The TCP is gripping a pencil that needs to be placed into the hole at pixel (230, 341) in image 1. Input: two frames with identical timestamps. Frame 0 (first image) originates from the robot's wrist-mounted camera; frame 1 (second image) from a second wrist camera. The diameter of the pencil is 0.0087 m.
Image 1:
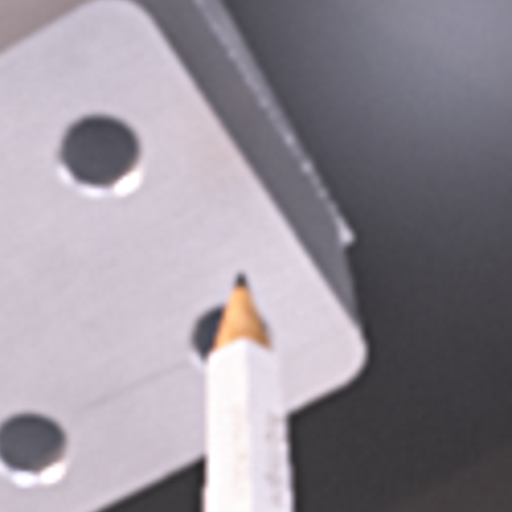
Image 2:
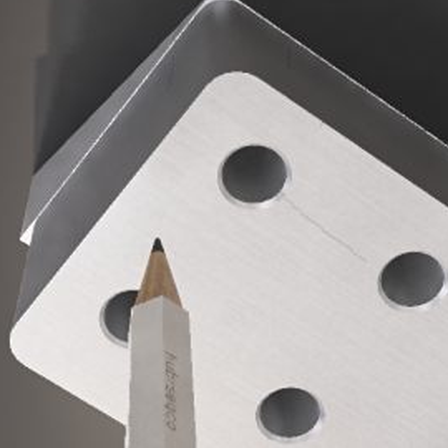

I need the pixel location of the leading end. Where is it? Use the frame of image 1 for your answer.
[240, 274]

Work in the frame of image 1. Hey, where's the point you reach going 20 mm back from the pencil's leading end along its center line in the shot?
[244, 371]

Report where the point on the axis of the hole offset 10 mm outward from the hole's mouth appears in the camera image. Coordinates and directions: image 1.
[232, 387]

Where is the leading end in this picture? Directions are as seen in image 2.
[157, 240]

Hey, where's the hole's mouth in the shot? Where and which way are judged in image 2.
[254, 176]

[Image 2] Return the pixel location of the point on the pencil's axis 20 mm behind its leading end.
[158, 322]

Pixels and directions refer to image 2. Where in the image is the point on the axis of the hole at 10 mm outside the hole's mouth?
[260, 209]

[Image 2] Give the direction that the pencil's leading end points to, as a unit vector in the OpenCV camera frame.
[0.00, -0.33, 0.95]

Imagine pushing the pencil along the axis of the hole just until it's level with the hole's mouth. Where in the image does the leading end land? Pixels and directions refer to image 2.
[157, 207]

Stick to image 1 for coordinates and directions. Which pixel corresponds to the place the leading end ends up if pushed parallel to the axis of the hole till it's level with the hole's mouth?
[238, 235]

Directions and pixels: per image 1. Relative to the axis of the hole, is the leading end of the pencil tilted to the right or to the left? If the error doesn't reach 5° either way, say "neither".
neither

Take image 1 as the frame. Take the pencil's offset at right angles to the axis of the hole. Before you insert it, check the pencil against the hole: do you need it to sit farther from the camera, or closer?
Farther

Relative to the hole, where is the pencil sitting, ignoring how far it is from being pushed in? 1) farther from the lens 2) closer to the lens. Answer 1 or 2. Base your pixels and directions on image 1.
2

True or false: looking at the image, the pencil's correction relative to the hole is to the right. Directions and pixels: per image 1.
False

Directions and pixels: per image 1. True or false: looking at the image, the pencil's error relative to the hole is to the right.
True

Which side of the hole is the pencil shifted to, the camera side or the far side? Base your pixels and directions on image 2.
The far side, 4 mm.

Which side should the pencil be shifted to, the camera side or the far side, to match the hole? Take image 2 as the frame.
The camera side, 4 mm.
